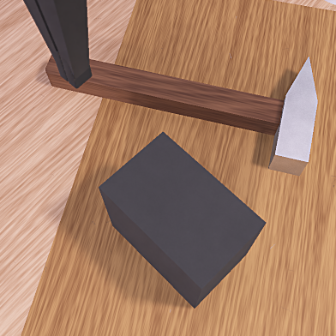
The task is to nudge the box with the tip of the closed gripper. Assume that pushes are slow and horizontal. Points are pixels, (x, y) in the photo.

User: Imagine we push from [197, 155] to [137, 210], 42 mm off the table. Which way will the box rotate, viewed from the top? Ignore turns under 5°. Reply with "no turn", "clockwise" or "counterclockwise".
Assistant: counterclockwise
